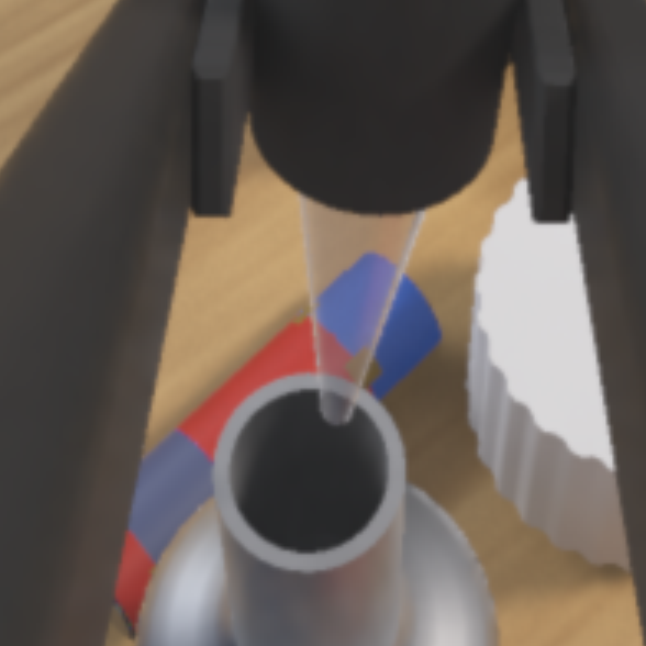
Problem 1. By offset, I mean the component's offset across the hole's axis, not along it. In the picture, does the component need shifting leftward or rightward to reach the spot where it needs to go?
It needs shifting leftward.
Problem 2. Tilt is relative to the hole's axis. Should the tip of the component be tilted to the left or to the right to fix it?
The tip should be tilted to the right.
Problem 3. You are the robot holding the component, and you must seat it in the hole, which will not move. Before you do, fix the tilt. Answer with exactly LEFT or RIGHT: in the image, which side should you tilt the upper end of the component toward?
LEFT
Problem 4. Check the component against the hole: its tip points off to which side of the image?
Left
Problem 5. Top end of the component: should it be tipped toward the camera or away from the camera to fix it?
toward
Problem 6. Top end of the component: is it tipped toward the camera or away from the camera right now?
away
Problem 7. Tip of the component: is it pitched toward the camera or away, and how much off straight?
Toward, 11°
